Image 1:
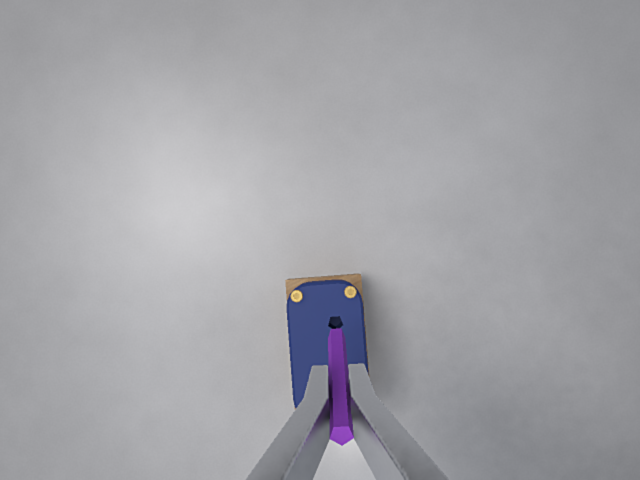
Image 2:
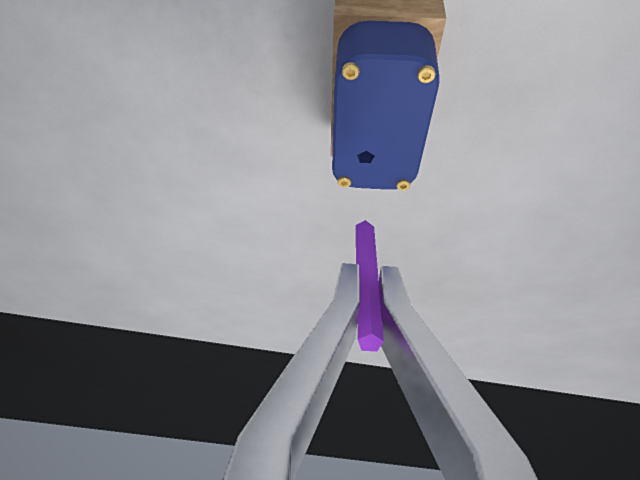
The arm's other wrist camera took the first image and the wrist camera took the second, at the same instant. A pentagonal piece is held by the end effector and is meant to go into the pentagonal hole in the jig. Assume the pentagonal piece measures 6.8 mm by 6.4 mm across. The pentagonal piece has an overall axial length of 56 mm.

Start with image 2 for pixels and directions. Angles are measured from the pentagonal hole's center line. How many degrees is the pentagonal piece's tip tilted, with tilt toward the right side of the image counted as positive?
-2°
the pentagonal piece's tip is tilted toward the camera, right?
no
